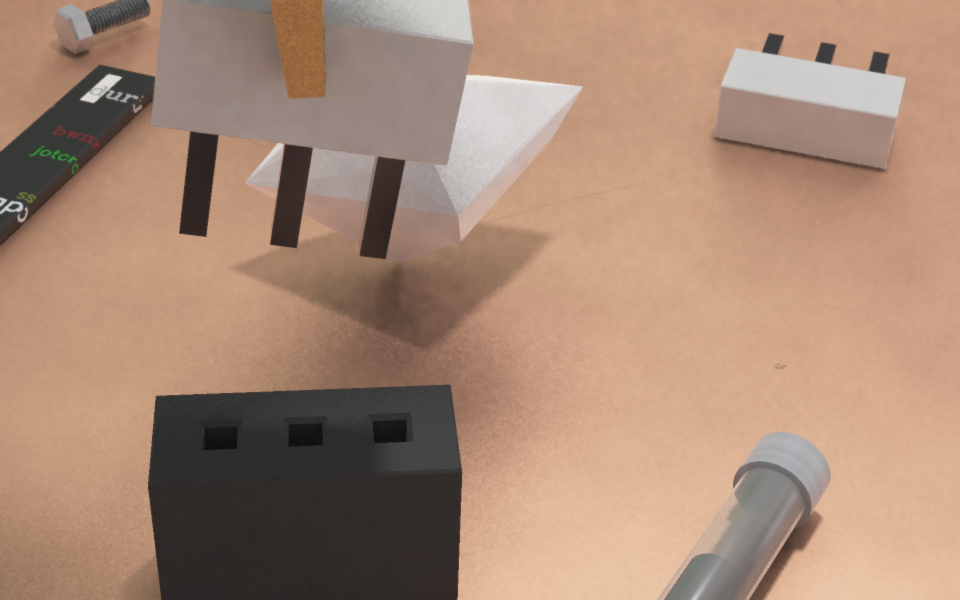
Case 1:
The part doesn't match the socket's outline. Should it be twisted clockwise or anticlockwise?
anticlockwise

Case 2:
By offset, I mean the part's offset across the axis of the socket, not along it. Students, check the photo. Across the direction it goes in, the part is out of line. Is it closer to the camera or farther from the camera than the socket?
Farther

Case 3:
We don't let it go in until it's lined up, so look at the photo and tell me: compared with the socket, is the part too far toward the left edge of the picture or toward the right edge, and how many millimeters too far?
Toward the left edge, 1.8 mm

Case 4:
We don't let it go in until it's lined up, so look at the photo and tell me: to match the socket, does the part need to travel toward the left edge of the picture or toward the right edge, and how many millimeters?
Toward the right edge, 1.8 mm

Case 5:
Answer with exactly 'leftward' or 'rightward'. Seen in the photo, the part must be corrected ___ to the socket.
rightward

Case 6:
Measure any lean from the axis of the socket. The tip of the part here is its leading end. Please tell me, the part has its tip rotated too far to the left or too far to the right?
Too far to the left.

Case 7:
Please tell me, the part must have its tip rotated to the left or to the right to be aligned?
To the right.
